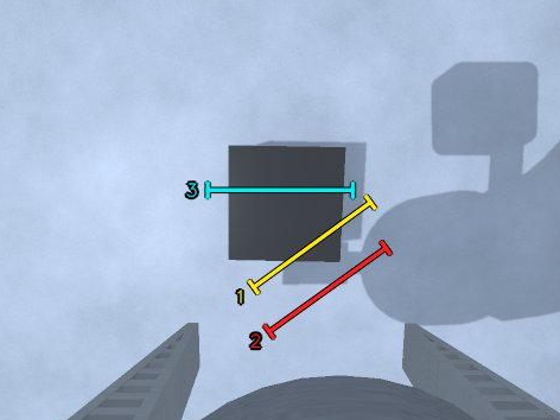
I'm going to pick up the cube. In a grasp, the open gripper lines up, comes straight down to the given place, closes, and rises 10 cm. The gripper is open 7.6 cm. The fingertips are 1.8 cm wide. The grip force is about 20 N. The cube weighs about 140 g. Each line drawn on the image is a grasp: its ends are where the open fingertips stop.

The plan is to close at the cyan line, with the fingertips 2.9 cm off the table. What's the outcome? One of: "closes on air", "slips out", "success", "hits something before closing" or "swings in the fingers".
success
